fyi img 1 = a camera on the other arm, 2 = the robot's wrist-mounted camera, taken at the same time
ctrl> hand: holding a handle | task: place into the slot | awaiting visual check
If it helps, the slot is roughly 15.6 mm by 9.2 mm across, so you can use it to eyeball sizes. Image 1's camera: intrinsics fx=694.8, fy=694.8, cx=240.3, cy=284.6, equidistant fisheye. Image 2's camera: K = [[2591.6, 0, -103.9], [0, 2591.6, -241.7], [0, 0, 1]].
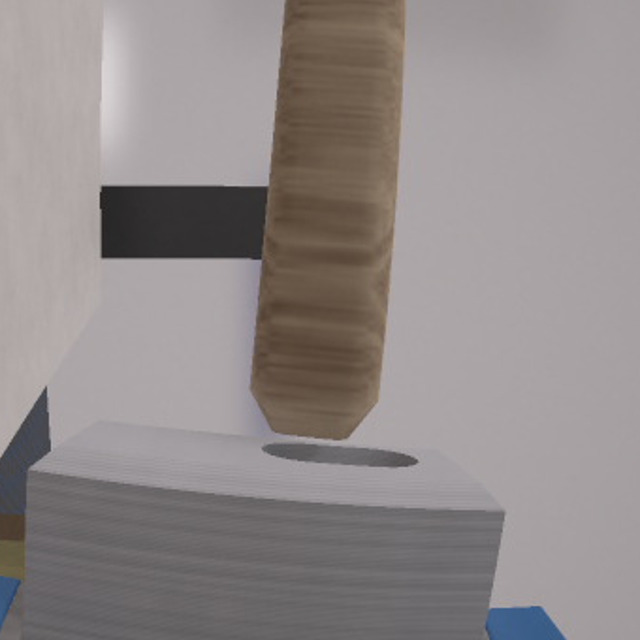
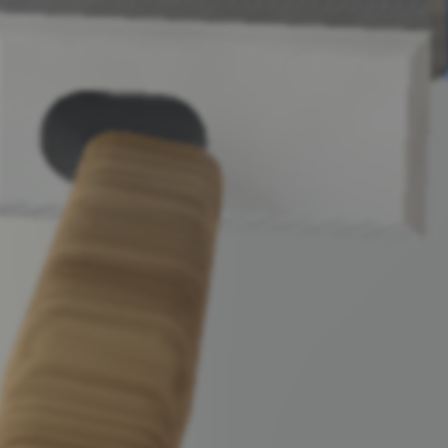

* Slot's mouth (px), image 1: [340, 454]
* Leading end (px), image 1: [309, 433]
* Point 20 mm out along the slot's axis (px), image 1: [359, 251]
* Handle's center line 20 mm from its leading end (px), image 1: [328, 233]
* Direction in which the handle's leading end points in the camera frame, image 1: [-0.09, 1.00, -0.02]
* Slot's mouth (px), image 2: [123, 140]
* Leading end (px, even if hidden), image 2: [155, 163]
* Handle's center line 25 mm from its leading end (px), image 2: [136, 239]
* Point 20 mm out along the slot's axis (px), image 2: [106, 201]
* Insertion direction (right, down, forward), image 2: [0.16, -0.11, 0.98]
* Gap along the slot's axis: 1.6 mm
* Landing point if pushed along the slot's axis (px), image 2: [156, 158]
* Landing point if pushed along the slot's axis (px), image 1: [307, 449]
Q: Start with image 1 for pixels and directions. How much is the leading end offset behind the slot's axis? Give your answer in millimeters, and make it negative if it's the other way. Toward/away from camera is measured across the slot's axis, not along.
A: 1.2
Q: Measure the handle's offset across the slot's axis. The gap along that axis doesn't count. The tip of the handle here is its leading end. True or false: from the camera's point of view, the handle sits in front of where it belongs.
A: False
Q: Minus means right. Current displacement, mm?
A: 3.3 mm
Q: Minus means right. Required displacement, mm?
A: -3.3 mm
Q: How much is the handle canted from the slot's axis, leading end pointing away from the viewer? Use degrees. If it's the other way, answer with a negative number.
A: 1
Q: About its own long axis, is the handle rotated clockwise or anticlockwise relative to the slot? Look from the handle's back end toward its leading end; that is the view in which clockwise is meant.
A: Clockwise
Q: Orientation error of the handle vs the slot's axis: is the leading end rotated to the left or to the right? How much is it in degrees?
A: 0 degrees
